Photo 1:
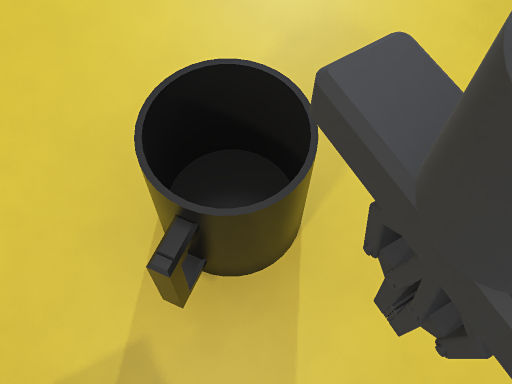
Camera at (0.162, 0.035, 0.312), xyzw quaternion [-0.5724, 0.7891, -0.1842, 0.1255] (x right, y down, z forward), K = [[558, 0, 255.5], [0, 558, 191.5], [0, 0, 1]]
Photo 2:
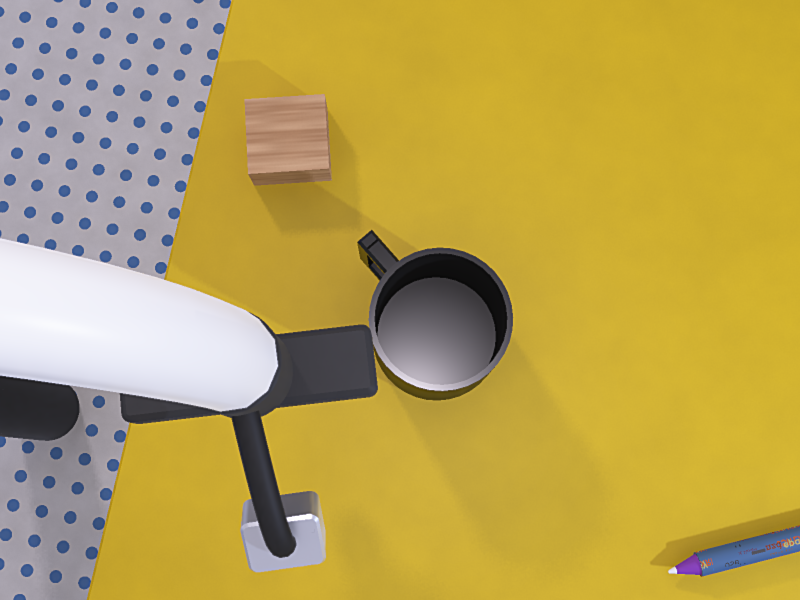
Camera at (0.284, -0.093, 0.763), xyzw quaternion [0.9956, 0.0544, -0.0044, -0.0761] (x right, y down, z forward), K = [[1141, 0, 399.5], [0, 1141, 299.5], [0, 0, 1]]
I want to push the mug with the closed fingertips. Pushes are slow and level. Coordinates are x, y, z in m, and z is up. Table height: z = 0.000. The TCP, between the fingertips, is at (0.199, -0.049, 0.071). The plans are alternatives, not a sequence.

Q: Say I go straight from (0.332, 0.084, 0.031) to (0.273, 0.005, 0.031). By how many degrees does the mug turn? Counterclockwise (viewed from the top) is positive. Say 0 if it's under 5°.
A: 51

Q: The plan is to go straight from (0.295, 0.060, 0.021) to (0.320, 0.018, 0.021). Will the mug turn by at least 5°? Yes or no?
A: Yes
